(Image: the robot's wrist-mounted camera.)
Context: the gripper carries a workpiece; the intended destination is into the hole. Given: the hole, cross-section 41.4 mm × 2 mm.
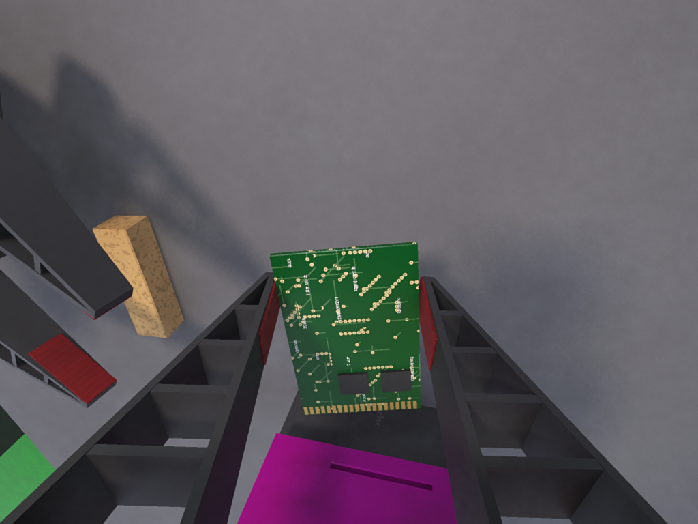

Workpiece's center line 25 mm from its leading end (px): (355, 355)
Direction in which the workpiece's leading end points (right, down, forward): [0.10, 0.88, 0.47]
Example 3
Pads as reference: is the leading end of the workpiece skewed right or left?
Right
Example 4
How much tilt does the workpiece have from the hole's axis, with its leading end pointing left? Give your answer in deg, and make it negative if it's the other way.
-6
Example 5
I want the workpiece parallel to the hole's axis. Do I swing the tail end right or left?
Right
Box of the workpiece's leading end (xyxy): [304, 405, 420, 415]
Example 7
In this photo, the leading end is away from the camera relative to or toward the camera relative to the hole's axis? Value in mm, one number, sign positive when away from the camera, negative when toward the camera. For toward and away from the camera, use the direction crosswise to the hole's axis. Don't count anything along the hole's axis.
-1
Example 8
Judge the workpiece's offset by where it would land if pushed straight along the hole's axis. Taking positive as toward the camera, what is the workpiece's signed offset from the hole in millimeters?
+1 mm
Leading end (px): (361, 410)
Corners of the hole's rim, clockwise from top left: (331, 462), (432, 484), (432, 489), (329, 467)
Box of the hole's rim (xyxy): [329, 462, 432, 489]
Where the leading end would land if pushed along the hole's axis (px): (359, 475)
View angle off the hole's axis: 31°
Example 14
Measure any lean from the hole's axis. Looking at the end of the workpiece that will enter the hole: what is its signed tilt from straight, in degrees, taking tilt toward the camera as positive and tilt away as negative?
2°
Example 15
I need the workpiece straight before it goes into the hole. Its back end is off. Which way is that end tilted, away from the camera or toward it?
Away from the camera.
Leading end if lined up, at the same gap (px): (385, 409)
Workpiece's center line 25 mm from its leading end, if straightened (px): (363, 358)
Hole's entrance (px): (380, 475)
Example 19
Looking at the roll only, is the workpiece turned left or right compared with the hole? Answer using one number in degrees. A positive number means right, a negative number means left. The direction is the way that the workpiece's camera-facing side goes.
12
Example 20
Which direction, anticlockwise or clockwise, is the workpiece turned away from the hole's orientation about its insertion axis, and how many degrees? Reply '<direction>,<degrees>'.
anticlockwise,12
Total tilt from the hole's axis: 6°
